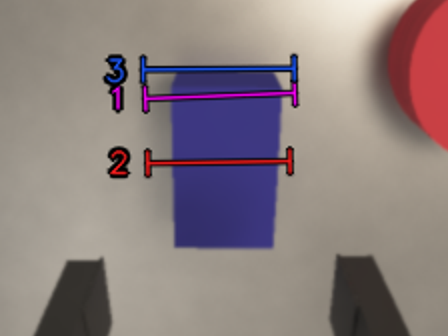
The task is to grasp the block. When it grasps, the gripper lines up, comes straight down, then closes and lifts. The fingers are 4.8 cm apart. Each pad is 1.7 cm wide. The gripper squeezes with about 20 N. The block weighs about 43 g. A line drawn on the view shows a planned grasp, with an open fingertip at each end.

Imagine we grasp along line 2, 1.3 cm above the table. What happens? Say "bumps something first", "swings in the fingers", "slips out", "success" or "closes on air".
success
